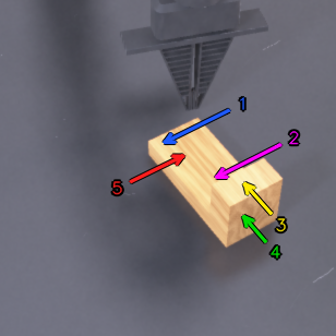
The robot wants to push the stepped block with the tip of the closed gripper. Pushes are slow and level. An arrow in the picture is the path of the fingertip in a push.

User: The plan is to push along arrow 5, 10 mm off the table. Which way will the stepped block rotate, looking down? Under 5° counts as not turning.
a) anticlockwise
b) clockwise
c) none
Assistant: b

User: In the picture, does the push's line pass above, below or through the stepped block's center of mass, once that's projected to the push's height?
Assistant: Above it

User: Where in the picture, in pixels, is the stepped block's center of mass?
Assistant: [222, 185]

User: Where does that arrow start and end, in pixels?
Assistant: From [131, 181] to [182, 156]
